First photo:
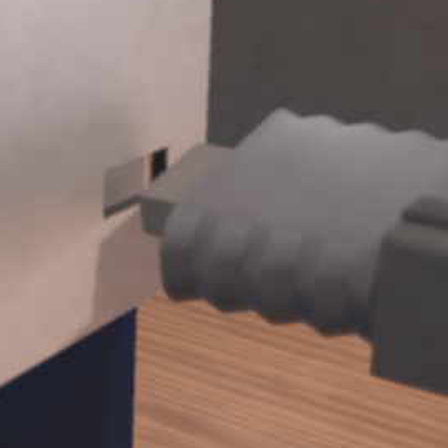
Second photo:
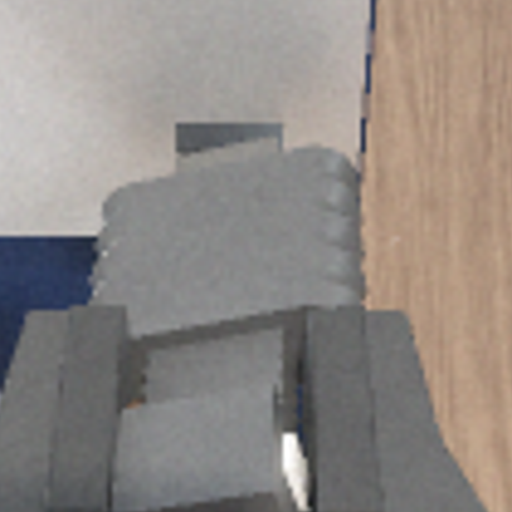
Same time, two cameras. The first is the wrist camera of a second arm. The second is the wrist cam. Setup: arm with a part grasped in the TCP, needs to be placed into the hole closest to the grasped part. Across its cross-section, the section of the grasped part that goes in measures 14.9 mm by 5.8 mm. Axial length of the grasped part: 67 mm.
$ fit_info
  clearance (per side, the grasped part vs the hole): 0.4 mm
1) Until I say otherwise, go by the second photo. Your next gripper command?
Turn the part 15.6° clockwise, as seen from its rear end. Then slide it straight in.
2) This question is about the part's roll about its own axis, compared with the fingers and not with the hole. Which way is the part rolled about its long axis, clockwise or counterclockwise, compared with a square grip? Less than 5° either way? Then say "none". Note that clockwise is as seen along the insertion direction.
counterclockwise
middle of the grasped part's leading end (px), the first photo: [169, 186]
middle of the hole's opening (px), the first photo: [136, 181]
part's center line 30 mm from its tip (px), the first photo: [380, 228]
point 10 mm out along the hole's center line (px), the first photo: [203, 194]
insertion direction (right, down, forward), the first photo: [-0.93, -0.16, 0.33]
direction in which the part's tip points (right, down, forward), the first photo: [-0.92, -0.16, 0.36]
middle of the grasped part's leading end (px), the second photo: [231, 161]
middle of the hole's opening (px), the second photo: [229, 141]
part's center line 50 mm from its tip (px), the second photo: [218, 426]
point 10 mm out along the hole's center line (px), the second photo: [229, 184]
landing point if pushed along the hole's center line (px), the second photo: [231, 140]
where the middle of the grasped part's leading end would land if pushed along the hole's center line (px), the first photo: [137, 180]
